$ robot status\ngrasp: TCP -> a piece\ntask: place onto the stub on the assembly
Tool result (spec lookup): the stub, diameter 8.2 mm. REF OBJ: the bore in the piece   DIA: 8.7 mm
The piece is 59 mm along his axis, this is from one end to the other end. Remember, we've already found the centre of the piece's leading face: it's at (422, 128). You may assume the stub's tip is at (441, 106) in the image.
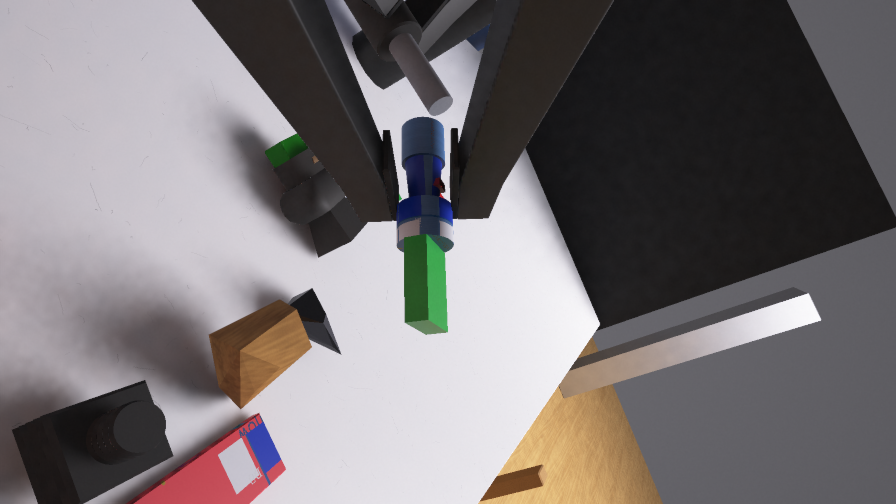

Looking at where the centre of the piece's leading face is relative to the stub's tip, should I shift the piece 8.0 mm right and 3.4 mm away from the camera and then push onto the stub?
Not yet. Swing the piece's tail end 25.2° right and 11.4° away from the camera, pivoting on its leading end. Then make that move, and push it straight on.
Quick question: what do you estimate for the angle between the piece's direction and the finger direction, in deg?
90.0°
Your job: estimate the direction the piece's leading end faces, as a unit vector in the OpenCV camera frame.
[-0.04, -0.93, 0.36]
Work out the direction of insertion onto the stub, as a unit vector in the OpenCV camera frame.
[-0.49, -0.83, 0.27]
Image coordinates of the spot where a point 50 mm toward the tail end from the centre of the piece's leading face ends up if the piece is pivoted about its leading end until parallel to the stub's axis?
(513, 274)
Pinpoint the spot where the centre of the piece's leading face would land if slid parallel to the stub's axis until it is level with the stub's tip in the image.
(415, 116)
